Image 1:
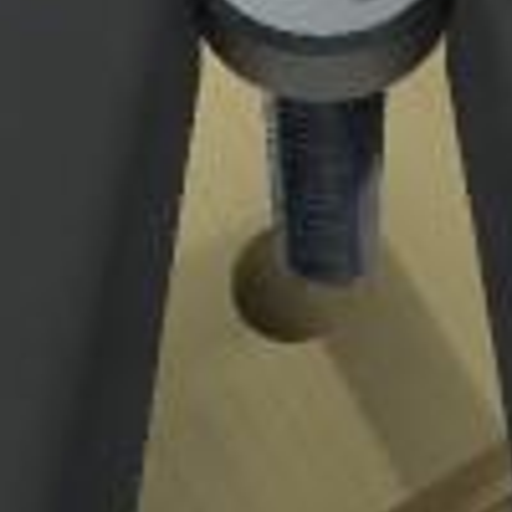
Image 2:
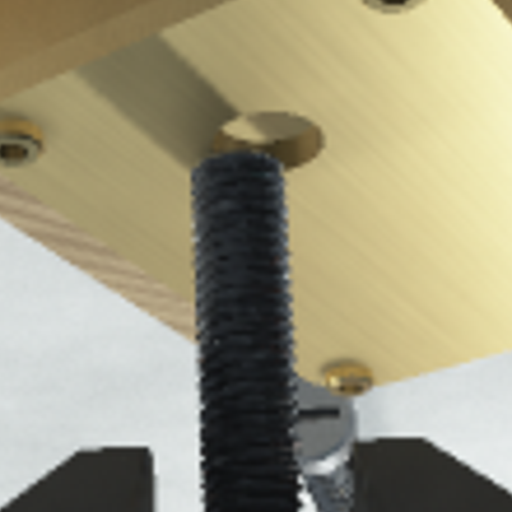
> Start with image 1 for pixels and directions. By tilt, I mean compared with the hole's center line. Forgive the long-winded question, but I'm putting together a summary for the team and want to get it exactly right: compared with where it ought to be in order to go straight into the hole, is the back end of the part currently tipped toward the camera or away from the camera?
Away

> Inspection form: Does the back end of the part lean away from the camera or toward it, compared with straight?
The back end leans 5° away from the camera.

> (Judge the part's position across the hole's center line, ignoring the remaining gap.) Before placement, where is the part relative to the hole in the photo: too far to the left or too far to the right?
It's too far to the right.

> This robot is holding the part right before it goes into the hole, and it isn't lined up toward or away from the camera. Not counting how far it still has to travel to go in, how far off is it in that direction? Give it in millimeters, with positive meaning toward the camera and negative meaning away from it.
-4 mm

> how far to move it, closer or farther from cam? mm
closer, 4 mm

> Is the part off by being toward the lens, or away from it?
Away from the lens, 4 mm.
